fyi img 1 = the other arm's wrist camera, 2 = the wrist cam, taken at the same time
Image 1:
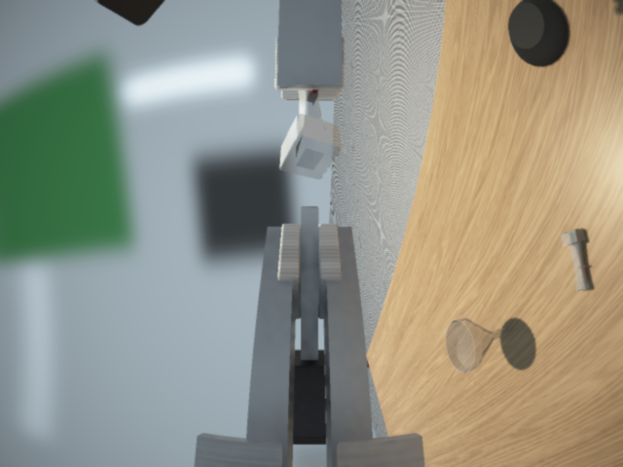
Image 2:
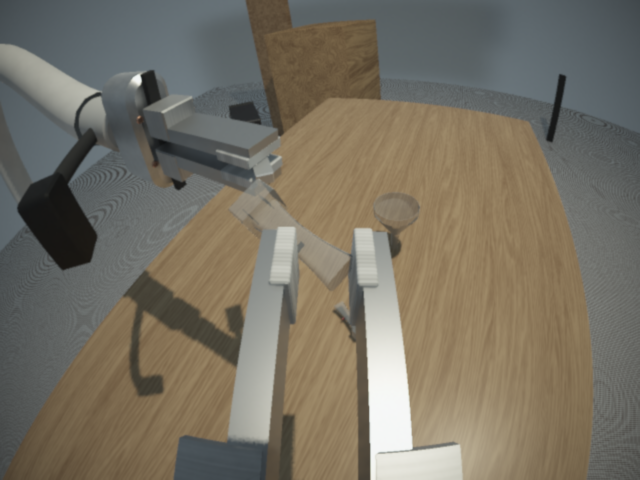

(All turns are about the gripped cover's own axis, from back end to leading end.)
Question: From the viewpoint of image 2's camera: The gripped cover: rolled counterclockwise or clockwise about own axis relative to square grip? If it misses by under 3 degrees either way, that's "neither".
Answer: counterclockwise
